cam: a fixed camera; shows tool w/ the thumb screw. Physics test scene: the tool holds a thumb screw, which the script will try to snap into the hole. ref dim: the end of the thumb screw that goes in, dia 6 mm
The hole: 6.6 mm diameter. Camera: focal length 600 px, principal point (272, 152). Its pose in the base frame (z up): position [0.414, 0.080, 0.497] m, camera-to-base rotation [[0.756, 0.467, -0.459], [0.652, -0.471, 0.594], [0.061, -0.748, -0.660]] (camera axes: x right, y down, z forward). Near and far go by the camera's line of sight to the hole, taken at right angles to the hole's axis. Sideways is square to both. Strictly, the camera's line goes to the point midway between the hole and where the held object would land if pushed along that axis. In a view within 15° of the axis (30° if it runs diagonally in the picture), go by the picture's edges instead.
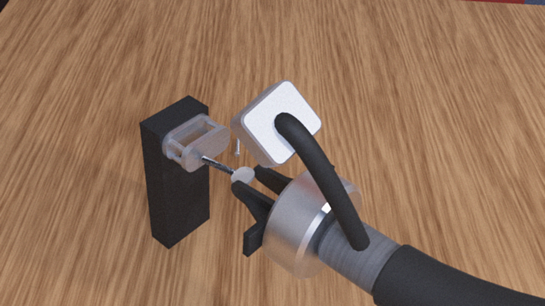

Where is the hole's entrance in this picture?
(197, 156)
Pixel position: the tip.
(202, 158)
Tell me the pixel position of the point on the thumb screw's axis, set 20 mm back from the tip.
(222, 167)
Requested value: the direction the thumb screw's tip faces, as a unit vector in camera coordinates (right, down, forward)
[-0.85, -0.37, 0.37]
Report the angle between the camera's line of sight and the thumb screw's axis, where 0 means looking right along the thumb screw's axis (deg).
63 degrees
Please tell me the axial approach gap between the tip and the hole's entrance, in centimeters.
0.1 cm
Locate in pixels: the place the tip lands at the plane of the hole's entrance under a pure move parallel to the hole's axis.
(201, 157)
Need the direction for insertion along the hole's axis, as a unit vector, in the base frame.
[-1.00, 0.00, 0.00]
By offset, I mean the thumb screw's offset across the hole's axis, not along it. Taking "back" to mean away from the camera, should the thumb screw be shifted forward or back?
forward
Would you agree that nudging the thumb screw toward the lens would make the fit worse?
No
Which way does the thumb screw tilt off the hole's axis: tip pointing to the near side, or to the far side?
near side
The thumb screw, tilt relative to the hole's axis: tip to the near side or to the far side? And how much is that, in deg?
near side, 5 degrees
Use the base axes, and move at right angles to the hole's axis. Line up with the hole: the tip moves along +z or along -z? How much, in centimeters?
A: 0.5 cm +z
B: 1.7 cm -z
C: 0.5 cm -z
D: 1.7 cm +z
A
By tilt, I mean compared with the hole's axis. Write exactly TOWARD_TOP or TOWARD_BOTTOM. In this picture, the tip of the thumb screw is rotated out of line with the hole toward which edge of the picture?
TOWARD_BOTTOM
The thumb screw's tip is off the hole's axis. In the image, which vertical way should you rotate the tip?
Up
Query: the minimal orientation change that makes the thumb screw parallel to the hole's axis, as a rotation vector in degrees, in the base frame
[0, 1, -9]
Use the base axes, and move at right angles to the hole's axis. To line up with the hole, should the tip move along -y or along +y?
-y
